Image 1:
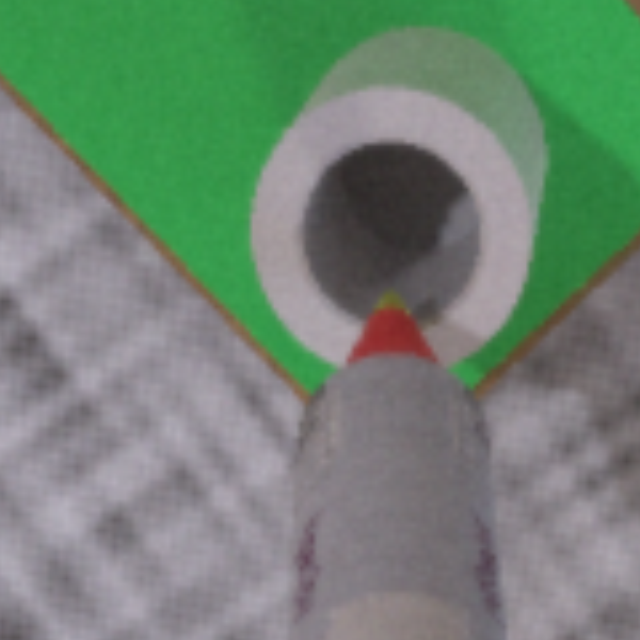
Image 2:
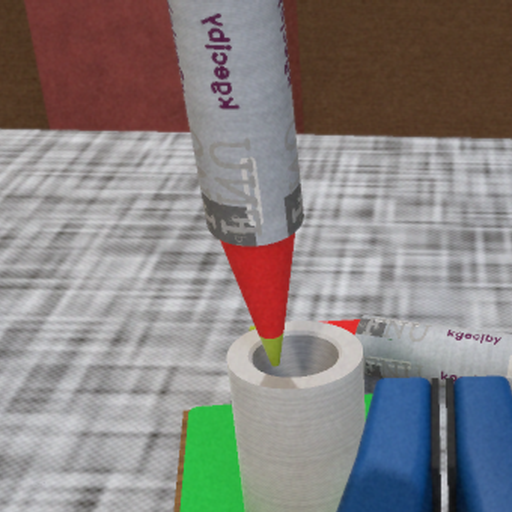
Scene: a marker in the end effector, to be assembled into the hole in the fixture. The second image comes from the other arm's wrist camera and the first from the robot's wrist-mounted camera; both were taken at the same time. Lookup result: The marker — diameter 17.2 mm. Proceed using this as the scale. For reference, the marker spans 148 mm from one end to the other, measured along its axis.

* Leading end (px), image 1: x=390, y=299
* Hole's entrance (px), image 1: x=390, y=237
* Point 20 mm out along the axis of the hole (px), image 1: x=371, y=284
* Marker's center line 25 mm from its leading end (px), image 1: x=392, y=403
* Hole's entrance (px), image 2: x=295, y=353
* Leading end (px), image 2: x=275, y=363
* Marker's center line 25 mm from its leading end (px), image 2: x=261, y=261
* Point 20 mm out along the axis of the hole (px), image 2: x=288, y=264
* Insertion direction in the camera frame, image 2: [-0.02, 0.84, 0.55]
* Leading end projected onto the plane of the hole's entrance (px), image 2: x=275, y=364
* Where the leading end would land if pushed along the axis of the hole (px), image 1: x=390, y=298
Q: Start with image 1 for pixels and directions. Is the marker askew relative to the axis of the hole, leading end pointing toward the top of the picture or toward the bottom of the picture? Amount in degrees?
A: Up, 8.4 degrees
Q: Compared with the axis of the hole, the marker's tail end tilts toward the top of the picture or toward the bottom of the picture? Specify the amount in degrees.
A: Down, 8.4 degrees
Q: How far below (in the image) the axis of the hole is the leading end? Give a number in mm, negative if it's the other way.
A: +6
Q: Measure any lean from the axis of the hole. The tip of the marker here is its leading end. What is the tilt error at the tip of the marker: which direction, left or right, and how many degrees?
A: Left, 5.4°
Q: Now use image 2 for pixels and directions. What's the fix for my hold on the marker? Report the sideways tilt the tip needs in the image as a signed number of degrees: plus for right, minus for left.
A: -2.0°
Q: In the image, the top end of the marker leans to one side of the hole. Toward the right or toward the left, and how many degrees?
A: Toward the left, 2.0°
